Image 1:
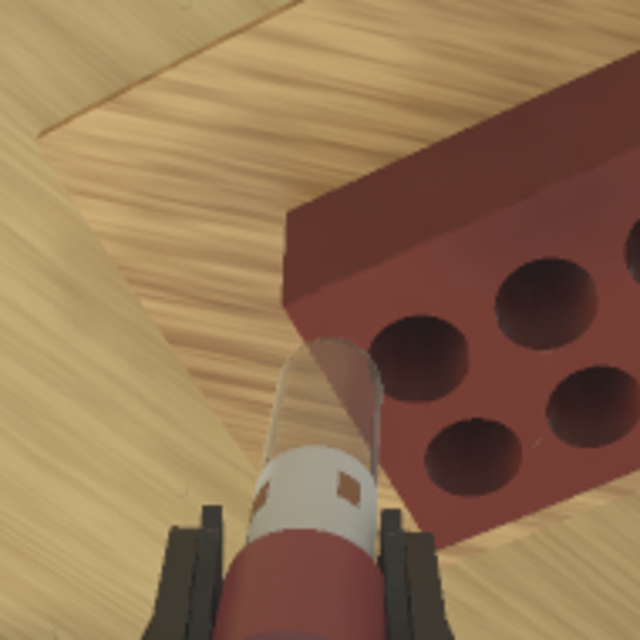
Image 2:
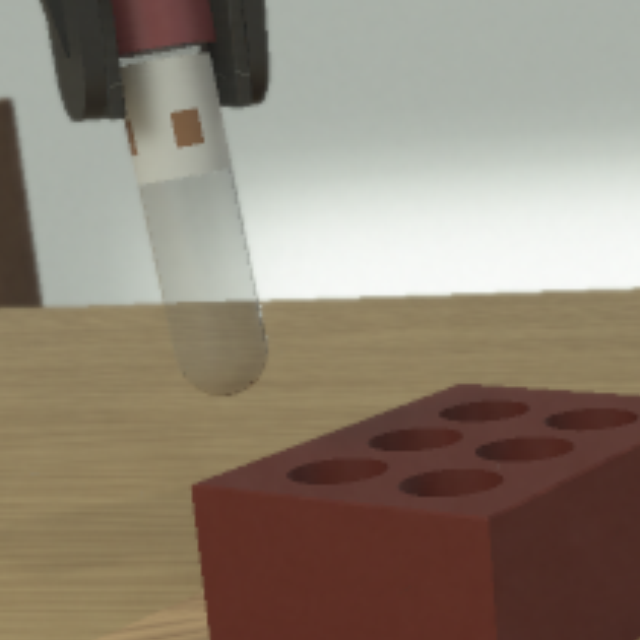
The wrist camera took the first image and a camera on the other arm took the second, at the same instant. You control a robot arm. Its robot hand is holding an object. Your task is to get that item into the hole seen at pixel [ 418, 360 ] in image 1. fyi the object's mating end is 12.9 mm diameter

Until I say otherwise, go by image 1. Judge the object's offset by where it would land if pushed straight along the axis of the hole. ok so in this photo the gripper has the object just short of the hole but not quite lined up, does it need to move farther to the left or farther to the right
farther to the right

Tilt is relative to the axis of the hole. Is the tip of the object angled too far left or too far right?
Too far right

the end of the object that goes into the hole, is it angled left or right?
right

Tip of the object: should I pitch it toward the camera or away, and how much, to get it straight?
Toward, 5.5°

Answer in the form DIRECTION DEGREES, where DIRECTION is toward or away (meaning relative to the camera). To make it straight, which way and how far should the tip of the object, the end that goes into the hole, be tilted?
toward 5.5

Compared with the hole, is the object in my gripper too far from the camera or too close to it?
It's too close to the camera.

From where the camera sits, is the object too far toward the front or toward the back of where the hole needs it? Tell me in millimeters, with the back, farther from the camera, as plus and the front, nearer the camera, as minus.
-7.9 mm
